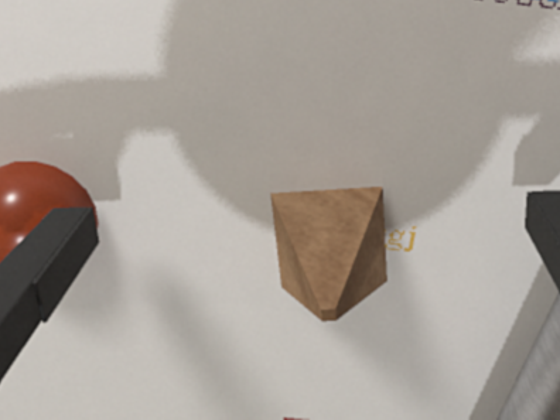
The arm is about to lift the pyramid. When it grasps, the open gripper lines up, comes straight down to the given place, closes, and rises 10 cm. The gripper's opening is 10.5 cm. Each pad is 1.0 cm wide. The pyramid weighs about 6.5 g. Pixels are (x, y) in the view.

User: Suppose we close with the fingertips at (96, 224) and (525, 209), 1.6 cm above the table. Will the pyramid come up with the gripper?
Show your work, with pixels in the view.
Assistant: Way in: clear.
Between the pads: nothing. They close 0.3 cm to the side of it.
Answer: No
